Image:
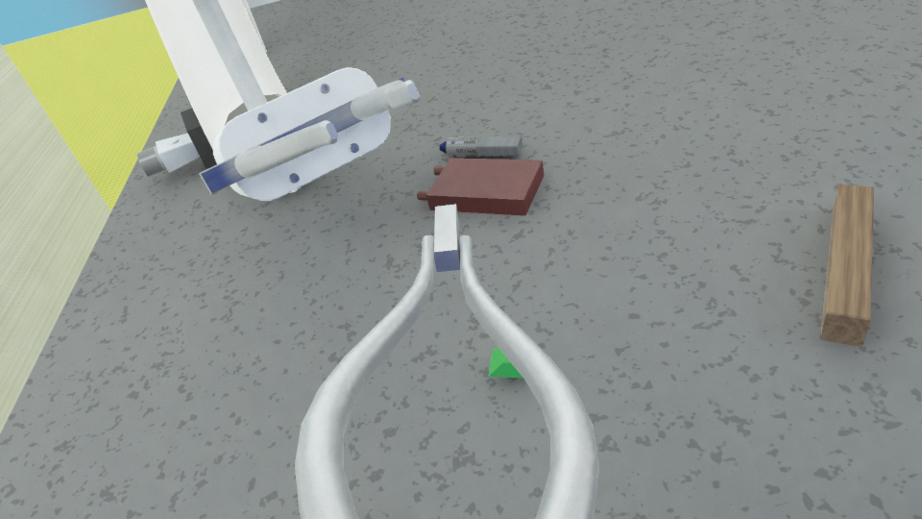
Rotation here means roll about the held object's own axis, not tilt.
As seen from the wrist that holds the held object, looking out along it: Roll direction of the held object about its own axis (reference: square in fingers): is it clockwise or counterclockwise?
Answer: counterclockwise
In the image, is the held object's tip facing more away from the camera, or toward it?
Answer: away
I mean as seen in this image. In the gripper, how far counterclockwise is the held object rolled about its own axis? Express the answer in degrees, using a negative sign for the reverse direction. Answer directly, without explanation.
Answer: 7
